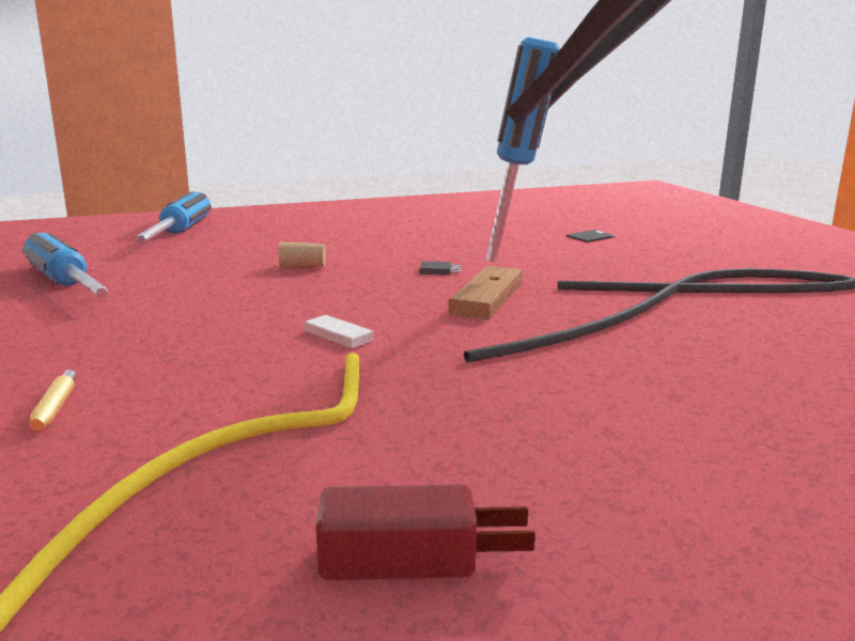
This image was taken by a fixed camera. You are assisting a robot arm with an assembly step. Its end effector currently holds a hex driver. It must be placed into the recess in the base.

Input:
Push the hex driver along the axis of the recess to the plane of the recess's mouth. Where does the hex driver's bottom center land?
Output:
(490, 277)

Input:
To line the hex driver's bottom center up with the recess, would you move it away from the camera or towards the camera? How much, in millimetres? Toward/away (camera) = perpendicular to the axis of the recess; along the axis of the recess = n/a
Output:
Hard to tell from this view: probably between 10 mm towards and 0 mm. A closer look or another angle would help.

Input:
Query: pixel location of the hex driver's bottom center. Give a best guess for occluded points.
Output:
(491, 260)

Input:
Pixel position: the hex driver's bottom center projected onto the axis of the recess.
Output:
(494, 261)

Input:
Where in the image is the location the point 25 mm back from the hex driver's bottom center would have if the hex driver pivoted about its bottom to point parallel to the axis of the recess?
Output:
(492, 221)

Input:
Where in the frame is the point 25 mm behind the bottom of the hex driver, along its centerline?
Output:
(499, 222)

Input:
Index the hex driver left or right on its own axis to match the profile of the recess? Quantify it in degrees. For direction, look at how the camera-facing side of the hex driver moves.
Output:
Can't tell exactly from this view: somewhere between 6.0° left and 39.0° right. I'd look again from closer, or from another side.

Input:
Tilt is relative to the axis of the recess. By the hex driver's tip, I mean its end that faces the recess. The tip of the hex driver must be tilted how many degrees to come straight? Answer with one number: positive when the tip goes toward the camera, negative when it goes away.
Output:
+2.2°

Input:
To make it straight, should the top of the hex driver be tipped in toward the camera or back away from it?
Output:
It should be tipped 2.2 degrees back away from the camera.

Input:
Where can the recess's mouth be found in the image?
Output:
(494, 278)

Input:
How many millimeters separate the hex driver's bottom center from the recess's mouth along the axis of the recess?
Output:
11 mm

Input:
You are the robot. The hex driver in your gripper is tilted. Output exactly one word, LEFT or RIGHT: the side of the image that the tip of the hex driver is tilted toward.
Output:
LEFT

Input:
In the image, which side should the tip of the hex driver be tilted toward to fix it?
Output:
Right
